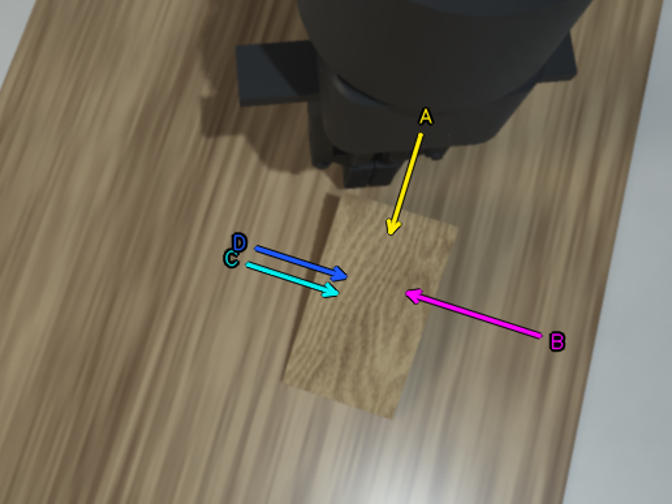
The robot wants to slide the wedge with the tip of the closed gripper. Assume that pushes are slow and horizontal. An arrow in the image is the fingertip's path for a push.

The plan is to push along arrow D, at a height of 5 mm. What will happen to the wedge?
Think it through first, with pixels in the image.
The push goes from (256, 248) to (344, 276).
In the image, it goes mostly right.
The center of mass is at (373, 284).
The push's line passes through the center of mass.
Pushing right, through the center of mass, slides it with almost no turn.
Answer: It slides along with almost no turn.
